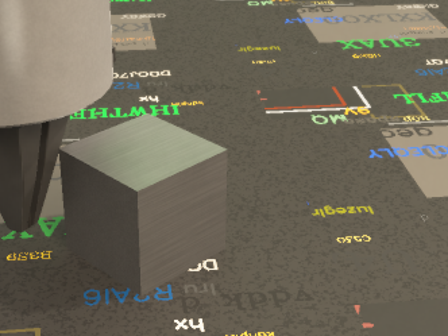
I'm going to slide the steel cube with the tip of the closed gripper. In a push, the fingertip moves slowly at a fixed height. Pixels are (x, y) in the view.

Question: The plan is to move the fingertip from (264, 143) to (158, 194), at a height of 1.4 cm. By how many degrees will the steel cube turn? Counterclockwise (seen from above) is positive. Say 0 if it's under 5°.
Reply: 14
